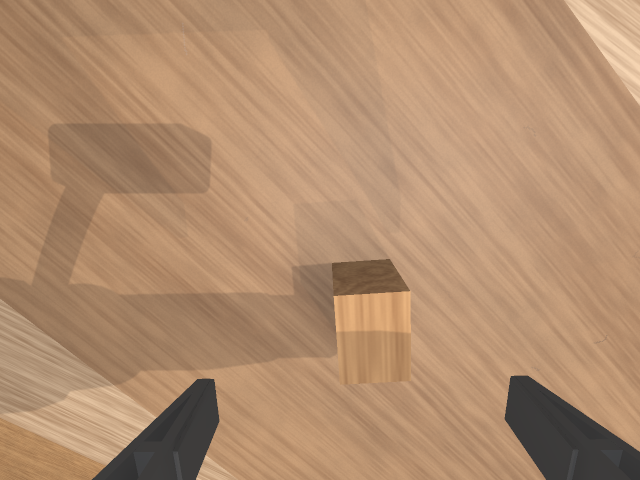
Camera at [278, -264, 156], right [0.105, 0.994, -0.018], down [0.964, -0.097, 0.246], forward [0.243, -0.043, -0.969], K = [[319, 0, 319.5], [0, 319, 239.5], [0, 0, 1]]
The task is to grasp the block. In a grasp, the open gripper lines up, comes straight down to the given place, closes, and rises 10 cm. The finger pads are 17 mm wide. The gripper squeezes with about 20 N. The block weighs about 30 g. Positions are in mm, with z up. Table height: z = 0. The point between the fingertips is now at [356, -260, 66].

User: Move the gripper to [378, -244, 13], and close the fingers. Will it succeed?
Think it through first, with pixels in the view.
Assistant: Open fingertips: [290, 356] and [479, 354]
Their height above the table: 13 mm
Way in: clear.
The fingers overlap it by 28 mm from their tips.
They only catch its edge, so the first finger pushes it aside.
Answer: No
